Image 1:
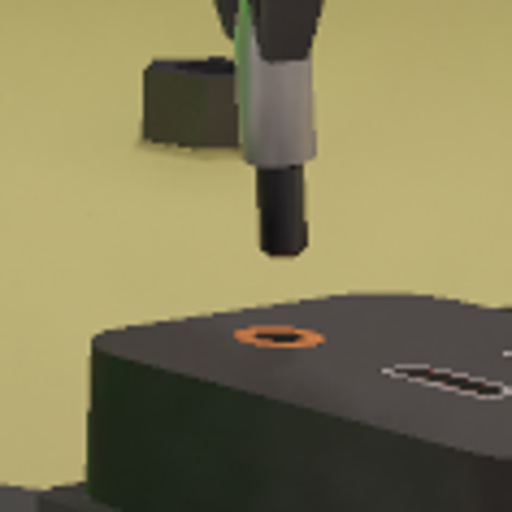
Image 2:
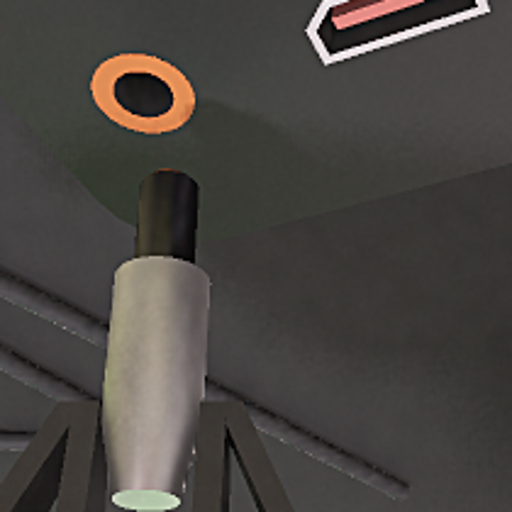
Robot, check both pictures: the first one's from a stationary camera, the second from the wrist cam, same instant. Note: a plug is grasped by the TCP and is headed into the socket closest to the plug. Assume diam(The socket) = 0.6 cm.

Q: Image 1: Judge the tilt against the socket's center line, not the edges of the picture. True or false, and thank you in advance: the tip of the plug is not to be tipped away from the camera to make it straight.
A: True
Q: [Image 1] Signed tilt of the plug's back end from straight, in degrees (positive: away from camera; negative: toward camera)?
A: -5°
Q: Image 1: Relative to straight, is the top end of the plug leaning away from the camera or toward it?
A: It leans 5 degrees toward the camera.
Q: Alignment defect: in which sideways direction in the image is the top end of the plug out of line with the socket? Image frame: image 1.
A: Left
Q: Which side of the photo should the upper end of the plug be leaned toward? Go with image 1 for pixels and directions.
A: The right.
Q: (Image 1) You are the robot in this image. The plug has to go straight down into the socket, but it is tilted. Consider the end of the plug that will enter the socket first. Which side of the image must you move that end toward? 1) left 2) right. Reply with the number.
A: 1
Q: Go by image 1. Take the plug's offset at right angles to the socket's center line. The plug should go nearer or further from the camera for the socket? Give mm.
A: Further, 4.1 mm.
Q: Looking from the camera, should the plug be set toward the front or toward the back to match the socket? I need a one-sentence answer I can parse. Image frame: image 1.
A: It should be set toward the back.
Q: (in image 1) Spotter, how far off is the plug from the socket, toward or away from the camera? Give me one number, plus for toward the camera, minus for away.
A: +4.1 mm
